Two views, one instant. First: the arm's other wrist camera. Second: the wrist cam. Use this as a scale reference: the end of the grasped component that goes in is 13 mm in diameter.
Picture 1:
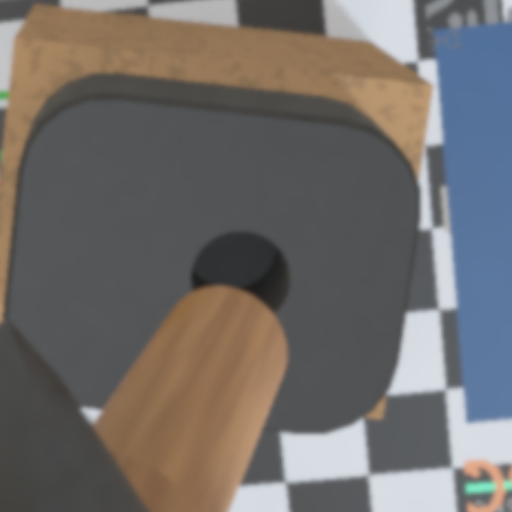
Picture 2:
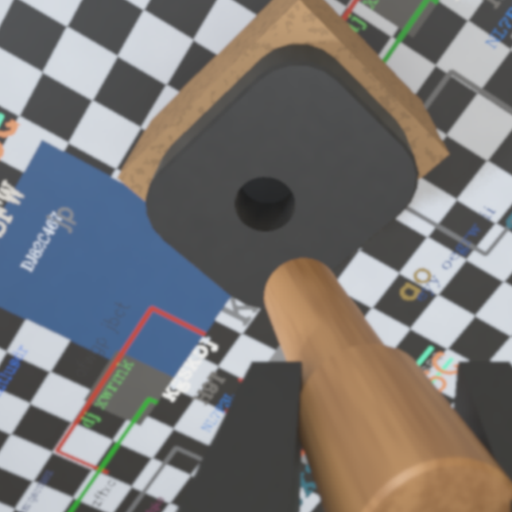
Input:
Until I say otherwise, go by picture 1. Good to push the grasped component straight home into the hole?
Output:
No. Swing the grasped component's back end 16 deg to the right and 4 deg further from the camera, pivoting on its leading end. Shift the grasped component 3.8 mm to the right and 7.1 mm further from the camera. Then slide it straight in.
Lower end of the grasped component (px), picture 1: (224,346)
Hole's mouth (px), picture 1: (240,279)
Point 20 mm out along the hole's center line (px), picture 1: (257,338)
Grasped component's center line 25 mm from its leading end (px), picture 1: (163,459)
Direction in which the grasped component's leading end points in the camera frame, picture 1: [0.34, -0.13, 0.93]
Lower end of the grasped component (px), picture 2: (301,294)
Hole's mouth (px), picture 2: (265,204)
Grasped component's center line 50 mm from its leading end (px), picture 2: (390,457)
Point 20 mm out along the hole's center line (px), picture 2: (260,250)
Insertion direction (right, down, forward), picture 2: [-0.04, -0.35, 0.93]
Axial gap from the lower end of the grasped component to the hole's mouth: 36.3 mm
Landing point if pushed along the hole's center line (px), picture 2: (301,202)
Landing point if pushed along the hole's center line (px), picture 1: (200,236)
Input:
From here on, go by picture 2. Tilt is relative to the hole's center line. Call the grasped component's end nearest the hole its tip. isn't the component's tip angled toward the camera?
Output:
no
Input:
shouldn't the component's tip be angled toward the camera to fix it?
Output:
yes
